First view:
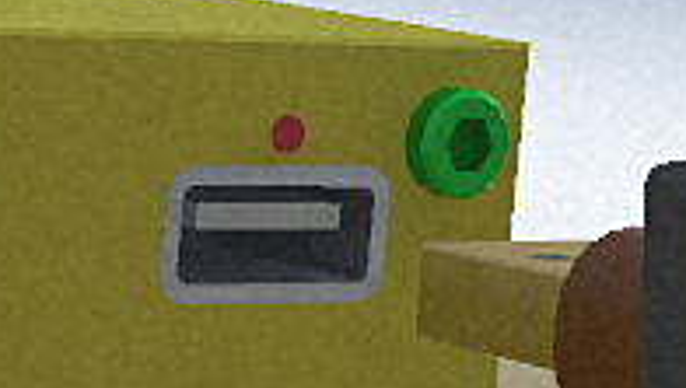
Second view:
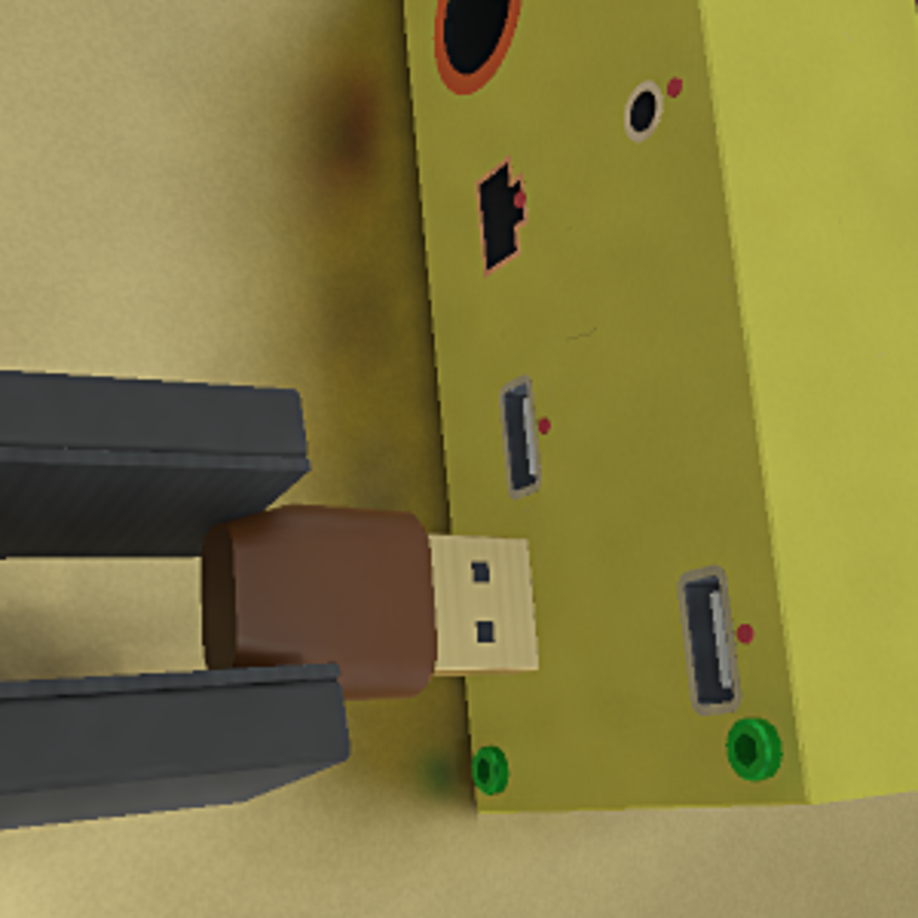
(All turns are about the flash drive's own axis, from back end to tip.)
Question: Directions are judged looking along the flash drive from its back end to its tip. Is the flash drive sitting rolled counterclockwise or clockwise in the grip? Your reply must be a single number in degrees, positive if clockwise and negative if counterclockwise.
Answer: 6
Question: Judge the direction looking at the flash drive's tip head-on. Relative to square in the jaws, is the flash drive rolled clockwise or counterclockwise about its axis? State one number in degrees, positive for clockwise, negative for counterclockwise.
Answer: -6
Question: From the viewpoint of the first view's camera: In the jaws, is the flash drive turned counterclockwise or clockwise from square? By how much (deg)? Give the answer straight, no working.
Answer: clockwise, 6°
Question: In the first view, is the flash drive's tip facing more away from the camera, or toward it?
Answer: away
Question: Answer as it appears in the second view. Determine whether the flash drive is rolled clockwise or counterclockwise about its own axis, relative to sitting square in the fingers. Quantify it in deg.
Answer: clockwise, 6°
